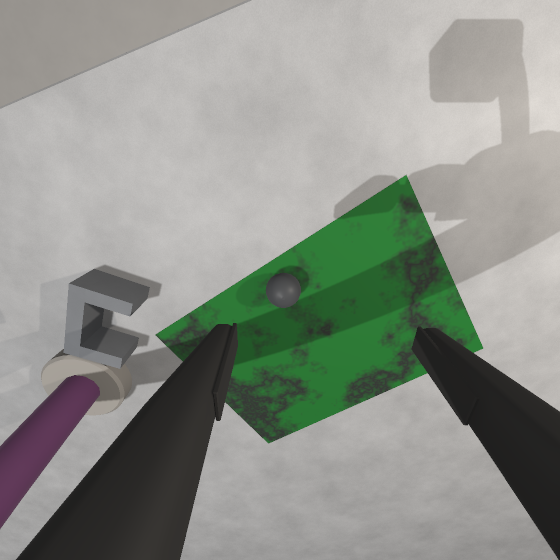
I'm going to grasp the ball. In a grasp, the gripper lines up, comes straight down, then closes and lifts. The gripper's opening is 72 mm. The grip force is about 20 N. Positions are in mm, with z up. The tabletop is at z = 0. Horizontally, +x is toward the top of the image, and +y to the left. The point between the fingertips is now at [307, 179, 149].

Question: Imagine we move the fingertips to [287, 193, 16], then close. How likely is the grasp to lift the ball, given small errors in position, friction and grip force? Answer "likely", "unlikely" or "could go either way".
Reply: unlikely

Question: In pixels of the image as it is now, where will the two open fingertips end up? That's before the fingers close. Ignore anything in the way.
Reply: [245, 264] and [325, 265]
